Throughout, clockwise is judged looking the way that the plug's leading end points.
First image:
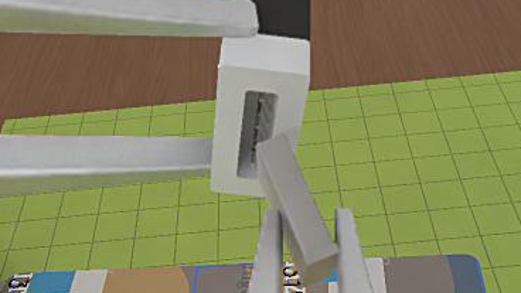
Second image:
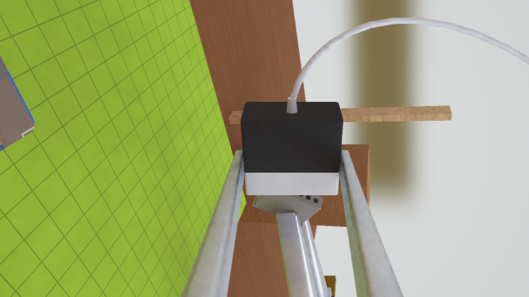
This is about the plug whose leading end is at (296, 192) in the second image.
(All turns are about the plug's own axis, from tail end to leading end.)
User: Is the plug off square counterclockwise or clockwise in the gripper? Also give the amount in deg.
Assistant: 3° clockwise
